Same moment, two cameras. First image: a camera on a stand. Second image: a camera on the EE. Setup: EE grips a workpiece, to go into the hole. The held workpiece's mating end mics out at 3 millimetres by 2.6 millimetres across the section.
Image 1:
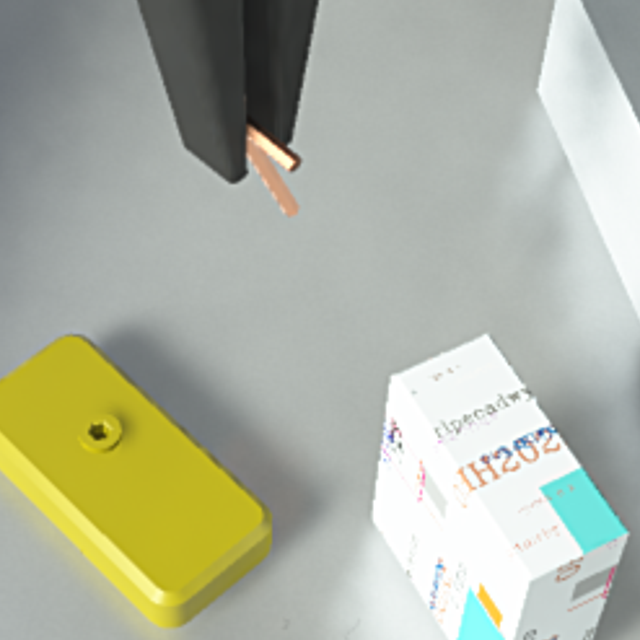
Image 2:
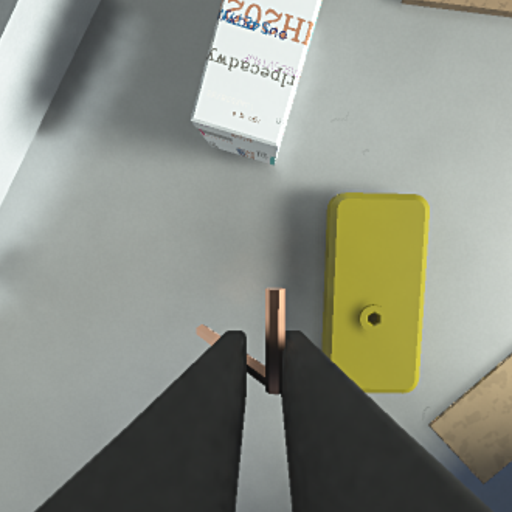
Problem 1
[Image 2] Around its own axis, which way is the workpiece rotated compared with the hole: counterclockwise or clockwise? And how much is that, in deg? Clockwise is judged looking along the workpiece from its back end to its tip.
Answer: Unclear from this view: somewhere between 10 deg clockwise and 23 deg counterclockwise. A closer look or another angle would help.
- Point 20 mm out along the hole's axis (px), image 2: (389, 334)
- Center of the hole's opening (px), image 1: (100, 430)
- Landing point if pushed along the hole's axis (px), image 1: (286, 298)
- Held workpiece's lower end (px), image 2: (201, 330)
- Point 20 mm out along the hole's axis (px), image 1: (95, 369)
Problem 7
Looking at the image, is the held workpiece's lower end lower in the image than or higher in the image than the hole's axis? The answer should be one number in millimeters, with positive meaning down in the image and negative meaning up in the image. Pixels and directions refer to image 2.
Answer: -3
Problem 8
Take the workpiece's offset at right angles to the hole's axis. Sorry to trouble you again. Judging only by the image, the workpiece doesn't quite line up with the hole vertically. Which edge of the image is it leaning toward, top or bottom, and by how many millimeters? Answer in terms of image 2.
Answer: Top, 3 mm
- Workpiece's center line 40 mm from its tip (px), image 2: (267, 377)
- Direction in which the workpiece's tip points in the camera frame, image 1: [0.21, 0.32, 0.92]
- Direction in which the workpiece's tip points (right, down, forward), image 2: [-0.37, -0.14, 0.92]
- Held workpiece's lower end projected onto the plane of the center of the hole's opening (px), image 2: (212, 309)
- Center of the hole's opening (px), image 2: (373, 319)
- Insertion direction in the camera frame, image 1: [-0.05, 0.57, 0.82]
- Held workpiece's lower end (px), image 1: (291, 209)
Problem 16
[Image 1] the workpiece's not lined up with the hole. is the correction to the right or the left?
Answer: to the left
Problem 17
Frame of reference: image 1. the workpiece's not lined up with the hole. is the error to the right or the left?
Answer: to the right
